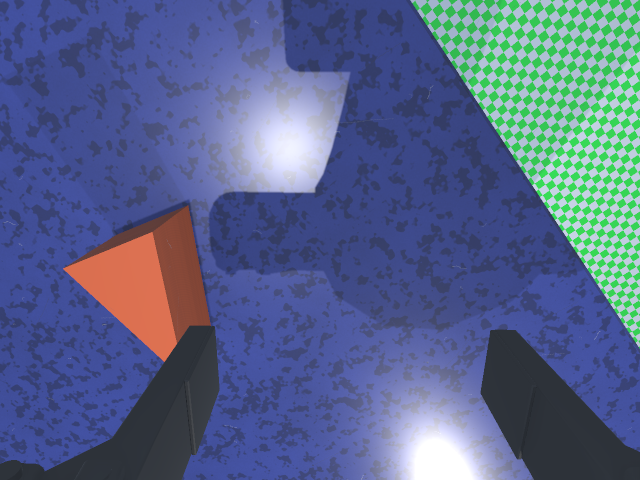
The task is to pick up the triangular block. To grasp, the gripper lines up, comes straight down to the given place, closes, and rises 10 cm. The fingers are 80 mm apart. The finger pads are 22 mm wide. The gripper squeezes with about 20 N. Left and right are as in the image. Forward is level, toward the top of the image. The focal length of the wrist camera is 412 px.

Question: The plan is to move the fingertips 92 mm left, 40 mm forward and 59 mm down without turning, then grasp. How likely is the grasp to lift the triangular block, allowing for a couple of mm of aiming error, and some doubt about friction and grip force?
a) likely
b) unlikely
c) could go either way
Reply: b

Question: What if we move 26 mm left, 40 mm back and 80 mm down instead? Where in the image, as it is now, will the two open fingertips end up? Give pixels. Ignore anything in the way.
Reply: [210, 334] and [366, 336]

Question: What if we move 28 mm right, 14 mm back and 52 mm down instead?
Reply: [313, 316] and [499, 318]

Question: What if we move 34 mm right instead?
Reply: [331, 360] and [599, 363]

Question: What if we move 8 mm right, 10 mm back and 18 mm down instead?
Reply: [256, 353] and [486, 356]

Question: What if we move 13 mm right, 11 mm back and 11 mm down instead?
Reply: [266, 366] and [506, 369]

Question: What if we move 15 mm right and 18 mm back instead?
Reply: [270, 408] and [525, 412]

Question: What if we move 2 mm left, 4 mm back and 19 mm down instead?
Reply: [226, 336] and [457, 339]
